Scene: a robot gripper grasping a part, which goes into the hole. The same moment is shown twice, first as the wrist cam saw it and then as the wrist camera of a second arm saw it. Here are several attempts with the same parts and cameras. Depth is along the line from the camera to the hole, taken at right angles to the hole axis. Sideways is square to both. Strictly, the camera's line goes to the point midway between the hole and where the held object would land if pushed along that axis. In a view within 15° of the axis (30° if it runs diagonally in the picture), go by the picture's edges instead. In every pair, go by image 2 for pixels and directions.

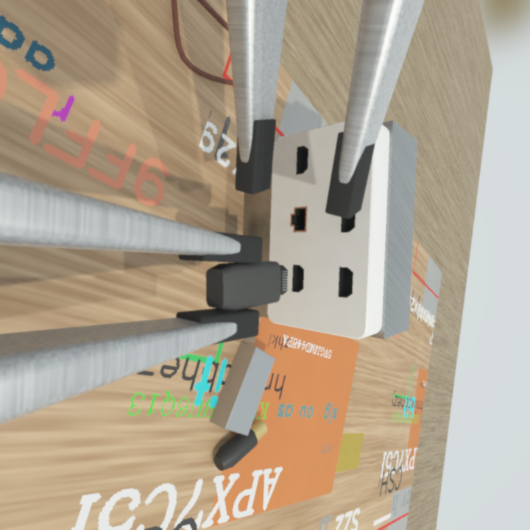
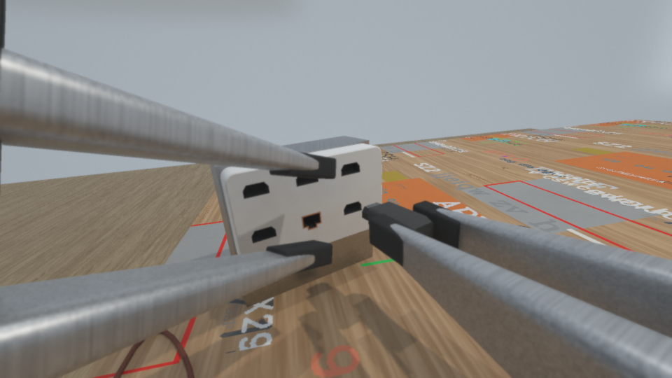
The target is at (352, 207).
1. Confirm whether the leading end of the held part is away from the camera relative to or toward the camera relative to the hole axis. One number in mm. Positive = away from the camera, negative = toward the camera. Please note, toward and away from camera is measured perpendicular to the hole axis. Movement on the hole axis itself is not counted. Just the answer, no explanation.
-4.3

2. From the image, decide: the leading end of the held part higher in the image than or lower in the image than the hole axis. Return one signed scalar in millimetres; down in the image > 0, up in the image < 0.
-4.8

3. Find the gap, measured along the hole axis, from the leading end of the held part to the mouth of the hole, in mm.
22.0

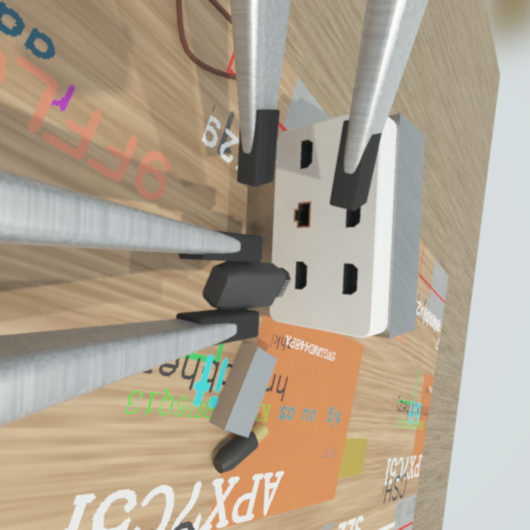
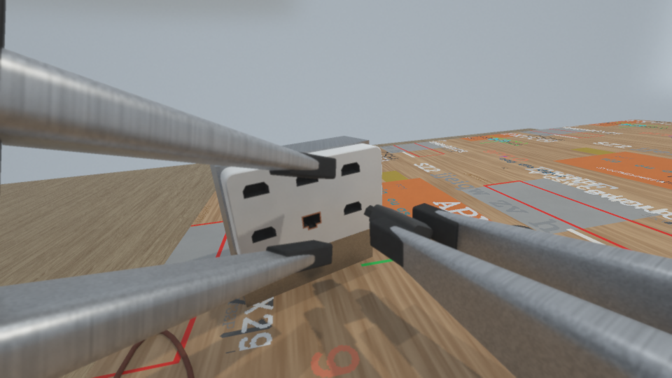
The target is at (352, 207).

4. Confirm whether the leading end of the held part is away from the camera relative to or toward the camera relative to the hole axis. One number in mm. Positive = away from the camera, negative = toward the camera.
1.6

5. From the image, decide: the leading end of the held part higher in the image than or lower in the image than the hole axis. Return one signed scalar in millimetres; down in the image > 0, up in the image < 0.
-4.4

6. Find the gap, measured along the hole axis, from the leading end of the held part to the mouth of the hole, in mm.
18.8

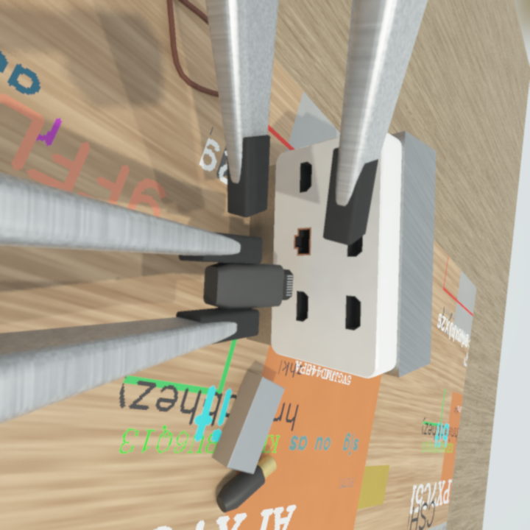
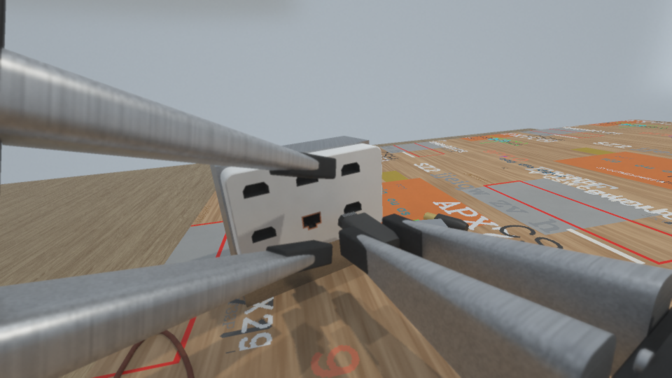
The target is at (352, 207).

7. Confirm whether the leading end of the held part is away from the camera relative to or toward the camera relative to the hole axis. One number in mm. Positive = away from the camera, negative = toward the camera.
-7.5

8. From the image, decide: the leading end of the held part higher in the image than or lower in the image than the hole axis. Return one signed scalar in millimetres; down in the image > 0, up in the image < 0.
7.8

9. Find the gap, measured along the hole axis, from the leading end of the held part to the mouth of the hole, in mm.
9.9
